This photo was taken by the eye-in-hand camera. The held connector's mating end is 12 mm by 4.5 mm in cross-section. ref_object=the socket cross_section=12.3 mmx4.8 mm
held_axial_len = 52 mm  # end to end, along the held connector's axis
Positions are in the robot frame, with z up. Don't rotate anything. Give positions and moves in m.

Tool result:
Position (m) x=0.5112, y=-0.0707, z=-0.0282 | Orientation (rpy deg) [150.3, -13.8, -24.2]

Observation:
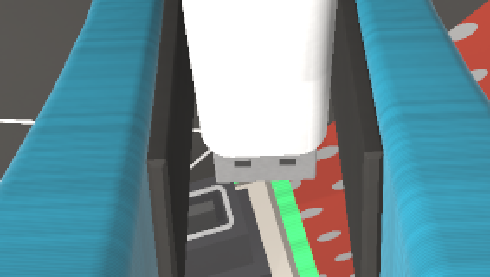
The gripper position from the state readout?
x=0.5112, y=-0.0707, z=-0.0282

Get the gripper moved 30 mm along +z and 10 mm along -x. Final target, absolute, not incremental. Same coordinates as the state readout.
x=0.5012, y=-0.0707, z=0.0018
